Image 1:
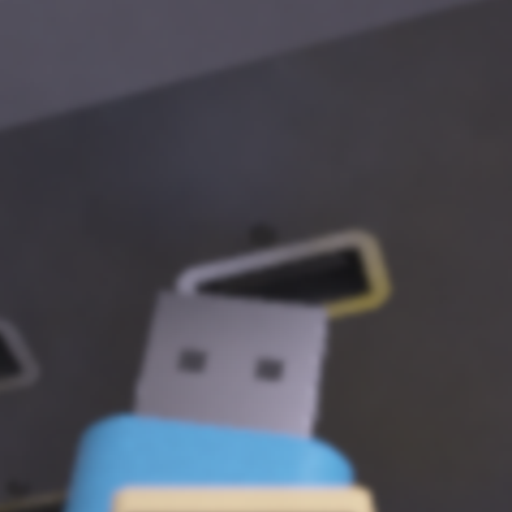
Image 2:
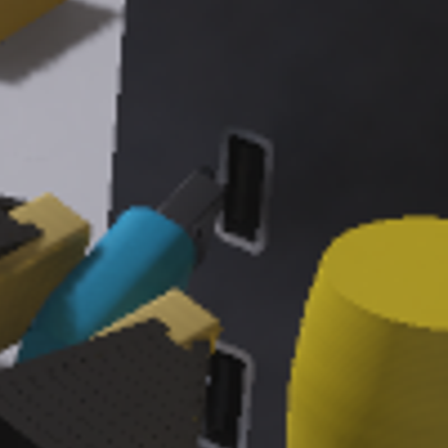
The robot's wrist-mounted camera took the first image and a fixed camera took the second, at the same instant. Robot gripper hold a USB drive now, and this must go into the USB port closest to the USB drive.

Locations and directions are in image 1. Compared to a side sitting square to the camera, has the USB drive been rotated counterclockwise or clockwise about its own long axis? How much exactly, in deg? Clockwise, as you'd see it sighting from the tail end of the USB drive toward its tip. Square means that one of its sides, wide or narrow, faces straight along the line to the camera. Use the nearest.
Counterclockwise, 7°
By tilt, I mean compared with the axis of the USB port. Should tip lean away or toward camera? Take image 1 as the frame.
away
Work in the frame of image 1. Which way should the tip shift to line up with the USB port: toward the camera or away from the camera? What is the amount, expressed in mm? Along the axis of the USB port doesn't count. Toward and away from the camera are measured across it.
Away, 1.8 mm
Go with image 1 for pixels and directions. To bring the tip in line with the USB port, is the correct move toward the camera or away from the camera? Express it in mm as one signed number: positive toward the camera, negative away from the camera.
-1.8
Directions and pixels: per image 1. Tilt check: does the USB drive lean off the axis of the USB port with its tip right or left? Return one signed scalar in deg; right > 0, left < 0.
9
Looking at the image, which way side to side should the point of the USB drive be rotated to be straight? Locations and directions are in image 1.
Left
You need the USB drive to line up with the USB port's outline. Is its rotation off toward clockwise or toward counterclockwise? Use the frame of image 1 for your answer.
It's off toward clockwise.
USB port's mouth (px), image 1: [283, 288]
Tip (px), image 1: [243, 316]
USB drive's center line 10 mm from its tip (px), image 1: [222, 437]
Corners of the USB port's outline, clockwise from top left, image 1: [191, 281], [359, 242], [375, 294], [212, 331]
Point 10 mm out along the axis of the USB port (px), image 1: [288, 386]
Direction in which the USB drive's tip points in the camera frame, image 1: [0.14, -0.88, 0.46]
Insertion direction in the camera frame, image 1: [-0.01, -0.79, 0.62]
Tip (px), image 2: [200, 214]
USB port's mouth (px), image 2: [243, 188]
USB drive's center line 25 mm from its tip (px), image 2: [94, 331]
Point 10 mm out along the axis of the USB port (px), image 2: [193, 216]
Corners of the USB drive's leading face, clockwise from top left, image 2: [195, 168], [228, 187], [205, 259], [173, 240]
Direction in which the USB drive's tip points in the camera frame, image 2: [0.46, -0.61, 0.65]
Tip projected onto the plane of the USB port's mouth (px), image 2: [224, 200]
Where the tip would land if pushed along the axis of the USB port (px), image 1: [242, 271]
